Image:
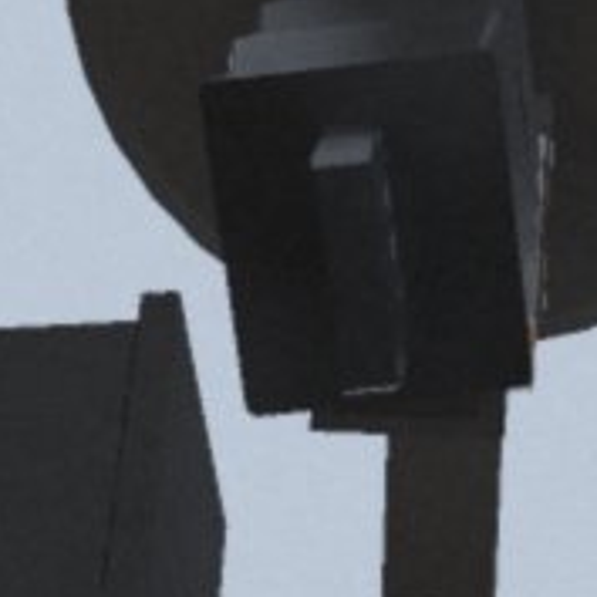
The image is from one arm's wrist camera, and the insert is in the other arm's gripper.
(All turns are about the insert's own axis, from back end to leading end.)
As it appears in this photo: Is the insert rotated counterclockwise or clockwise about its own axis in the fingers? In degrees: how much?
counterclockwise, 9°
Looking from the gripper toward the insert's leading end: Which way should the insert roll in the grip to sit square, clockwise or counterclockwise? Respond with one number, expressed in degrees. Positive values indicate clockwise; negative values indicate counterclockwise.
-9
